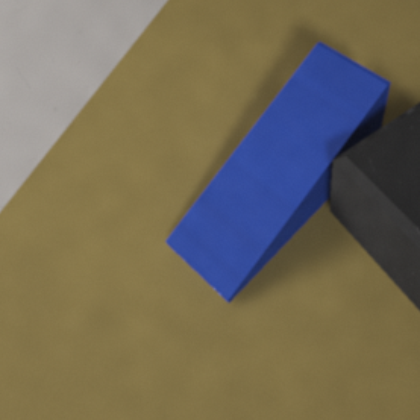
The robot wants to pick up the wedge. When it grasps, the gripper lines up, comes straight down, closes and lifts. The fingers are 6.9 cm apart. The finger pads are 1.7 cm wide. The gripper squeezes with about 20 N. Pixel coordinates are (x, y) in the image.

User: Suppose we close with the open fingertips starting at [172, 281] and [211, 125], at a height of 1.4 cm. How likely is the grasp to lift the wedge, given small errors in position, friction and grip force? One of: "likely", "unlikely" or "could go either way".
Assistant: unlikely
